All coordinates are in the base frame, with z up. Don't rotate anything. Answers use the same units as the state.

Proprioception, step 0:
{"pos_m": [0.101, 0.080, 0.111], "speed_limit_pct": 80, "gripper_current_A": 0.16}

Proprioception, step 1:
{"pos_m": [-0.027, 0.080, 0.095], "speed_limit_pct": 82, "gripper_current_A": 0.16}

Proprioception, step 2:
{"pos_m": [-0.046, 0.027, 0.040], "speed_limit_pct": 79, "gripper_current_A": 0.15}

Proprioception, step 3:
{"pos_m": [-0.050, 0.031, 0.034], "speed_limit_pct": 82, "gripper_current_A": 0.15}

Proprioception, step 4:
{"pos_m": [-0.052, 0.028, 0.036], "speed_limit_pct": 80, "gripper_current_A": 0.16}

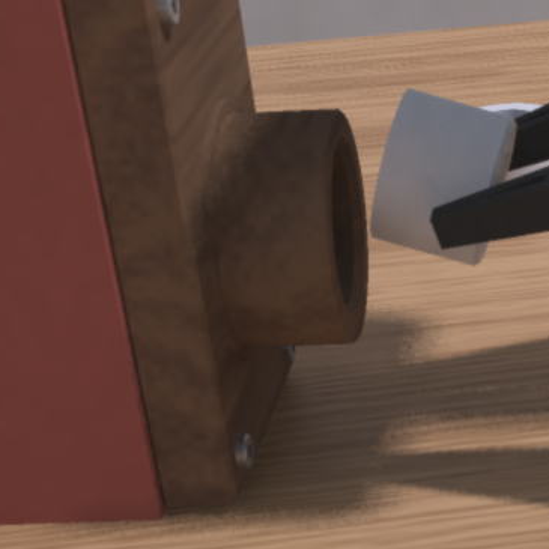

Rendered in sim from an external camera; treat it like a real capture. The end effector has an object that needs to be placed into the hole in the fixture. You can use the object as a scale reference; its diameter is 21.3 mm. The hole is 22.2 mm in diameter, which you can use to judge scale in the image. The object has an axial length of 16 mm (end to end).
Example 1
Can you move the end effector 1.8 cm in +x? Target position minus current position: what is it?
[0.018, 0.000, 0.000]
